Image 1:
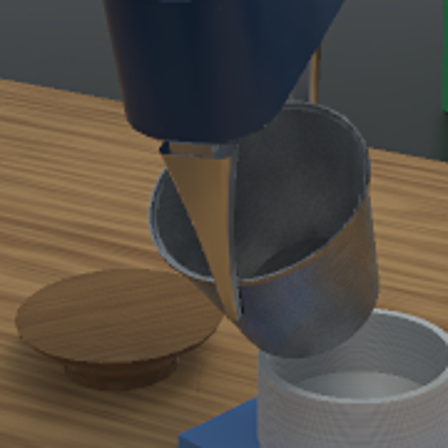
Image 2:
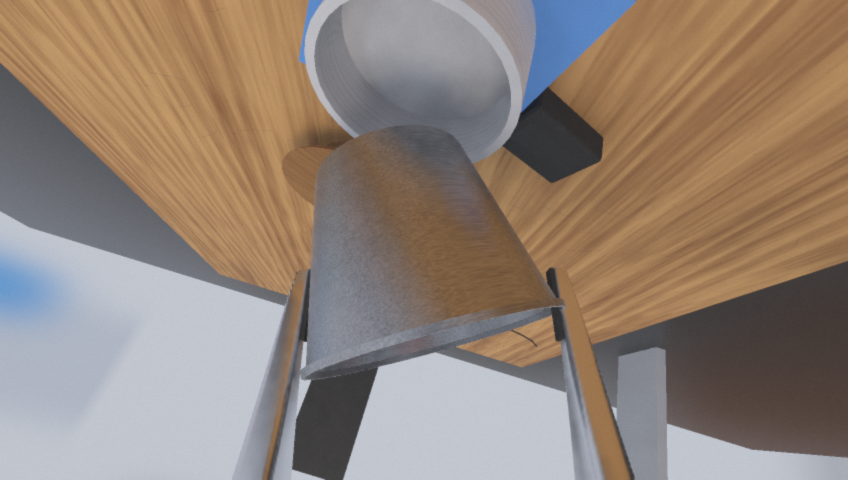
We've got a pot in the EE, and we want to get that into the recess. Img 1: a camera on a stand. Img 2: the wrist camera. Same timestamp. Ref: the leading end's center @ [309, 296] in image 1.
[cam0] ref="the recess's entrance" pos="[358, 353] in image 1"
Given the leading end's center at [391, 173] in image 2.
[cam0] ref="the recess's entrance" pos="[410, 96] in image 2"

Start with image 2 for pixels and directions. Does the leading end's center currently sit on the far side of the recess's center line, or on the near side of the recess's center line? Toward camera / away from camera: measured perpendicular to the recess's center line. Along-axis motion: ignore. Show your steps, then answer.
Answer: Image 2: leading end at [391, 173], recess at [410, 96]
Image 1: leading end at [309, 296], recess at [358, 353]
Let g be the gap along the axis, d the offset away from image 2's camera, and s the offset to the right in image 2
s ≈ 3.7 mm
In image 2 it looks 26.7 mm out along the axis: 0.71 g + 0.71 d - 0.01 s = 26.7
In image 1 it looks -18.2 mm across the axis (right is positive): -0.81 d - 0.59 s = -18.2
Solving: g = 17.9 mm, d = 19.8 mm
Final answer: far side
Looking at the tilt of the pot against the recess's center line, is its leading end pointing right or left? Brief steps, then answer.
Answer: Leading end at [391, 173]
50 mm back along its center line: [426, 307]
If it were straight, that would be at [341, 302]
The difference has a component of 81.6 px right
At about 3.2 px/mm, that's 81.6 / 3.2 = 25.5 mm
Its rear end leans asin(25.5 / 50) = 31° that way, so its leading end points left
Final answer: left
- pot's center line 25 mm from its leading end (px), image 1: [289, 253]
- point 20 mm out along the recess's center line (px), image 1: [359, 302]
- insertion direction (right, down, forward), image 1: [-0.01, 0.98, 0.22]
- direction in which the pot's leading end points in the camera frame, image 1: [0.26, 0.75, 0.61]
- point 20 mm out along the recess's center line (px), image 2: [392, 140]
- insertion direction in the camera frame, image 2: [0.26, -0.86, 0.44]
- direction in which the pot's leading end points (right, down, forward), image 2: [-0.25, -0.91, 0.33]
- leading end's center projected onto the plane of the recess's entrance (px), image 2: [405, 136]
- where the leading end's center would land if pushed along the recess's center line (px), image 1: [309, 341]
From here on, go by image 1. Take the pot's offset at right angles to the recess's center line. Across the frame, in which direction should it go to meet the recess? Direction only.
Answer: right
